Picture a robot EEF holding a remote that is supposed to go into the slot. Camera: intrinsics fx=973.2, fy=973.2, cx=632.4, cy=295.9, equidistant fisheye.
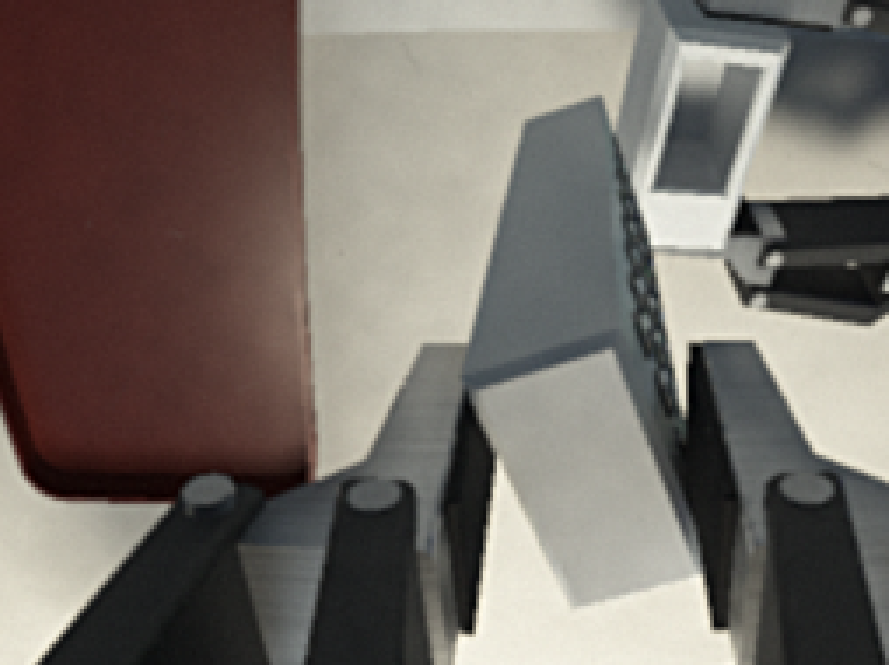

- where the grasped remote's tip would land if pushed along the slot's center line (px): (583, 155)
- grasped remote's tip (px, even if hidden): (588, 177)
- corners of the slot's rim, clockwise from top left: (686, 59), (765, 68), (726, 193), (653, 188)
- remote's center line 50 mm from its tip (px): (589, 261)
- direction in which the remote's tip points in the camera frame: [-0.05, -0.40, 0.92]
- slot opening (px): (708, 130)
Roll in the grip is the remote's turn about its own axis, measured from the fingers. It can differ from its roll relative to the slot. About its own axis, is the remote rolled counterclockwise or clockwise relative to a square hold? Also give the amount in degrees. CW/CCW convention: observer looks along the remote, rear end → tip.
counterclockwise, 18°
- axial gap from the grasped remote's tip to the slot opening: 8.5 mm
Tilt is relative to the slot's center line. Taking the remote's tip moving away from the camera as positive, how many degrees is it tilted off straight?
21°
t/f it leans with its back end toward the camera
true
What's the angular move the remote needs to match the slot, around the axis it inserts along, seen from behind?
27 degrees clockwise
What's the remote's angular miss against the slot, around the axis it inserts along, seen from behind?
27 degrees counterclockwise
